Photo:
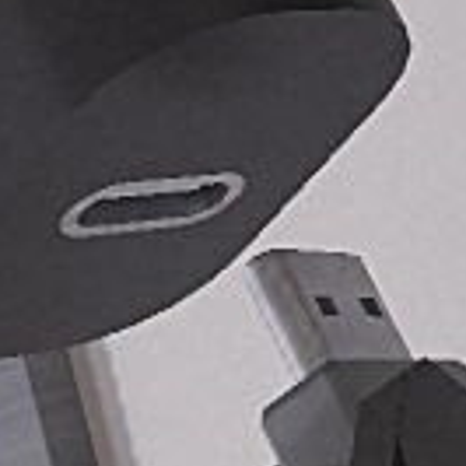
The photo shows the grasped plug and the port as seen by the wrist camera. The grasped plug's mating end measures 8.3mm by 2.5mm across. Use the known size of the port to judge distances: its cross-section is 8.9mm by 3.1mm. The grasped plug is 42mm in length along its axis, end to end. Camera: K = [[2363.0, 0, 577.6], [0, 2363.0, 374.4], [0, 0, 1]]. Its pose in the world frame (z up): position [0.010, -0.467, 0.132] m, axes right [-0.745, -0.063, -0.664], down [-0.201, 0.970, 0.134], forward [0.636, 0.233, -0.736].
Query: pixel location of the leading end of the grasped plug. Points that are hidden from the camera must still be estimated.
[300, 262]
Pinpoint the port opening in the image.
[154, 203]
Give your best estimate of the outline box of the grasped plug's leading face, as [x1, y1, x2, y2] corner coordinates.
[240, 245, 358, 278]
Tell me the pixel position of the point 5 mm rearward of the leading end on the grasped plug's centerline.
[345, 349]
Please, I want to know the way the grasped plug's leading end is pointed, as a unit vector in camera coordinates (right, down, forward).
[-0.46, -0.85, 0.26]
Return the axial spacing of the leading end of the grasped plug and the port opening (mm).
6.3 mm
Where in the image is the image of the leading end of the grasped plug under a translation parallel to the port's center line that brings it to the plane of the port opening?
[245, 153]
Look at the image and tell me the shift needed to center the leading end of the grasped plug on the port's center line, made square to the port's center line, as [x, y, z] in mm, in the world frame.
[2.9, 2.7, 3.2]
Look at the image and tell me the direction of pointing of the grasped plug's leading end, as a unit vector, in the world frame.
[0.68, -0.74, 0.00]
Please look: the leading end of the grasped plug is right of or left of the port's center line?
Right
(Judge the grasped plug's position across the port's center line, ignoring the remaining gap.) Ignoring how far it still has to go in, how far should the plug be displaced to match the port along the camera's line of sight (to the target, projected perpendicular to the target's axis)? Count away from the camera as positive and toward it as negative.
+0.7 mm
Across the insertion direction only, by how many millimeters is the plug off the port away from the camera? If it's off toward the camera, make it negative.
-0.7 mm
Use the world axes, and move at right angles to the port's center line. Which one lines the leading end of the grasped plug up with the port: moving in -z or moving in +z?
+z
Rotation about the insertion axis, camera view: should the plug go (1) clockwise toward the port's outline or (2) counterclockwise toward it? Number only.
2
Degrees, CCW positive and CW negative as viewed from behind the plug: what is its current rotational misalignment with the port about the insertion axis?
-14°
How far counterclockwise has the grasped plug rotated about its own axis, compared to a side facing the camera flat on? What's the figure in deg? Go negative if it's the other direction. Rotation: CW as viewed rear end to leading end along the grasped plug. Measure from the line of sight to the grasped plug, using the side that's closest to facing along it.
31
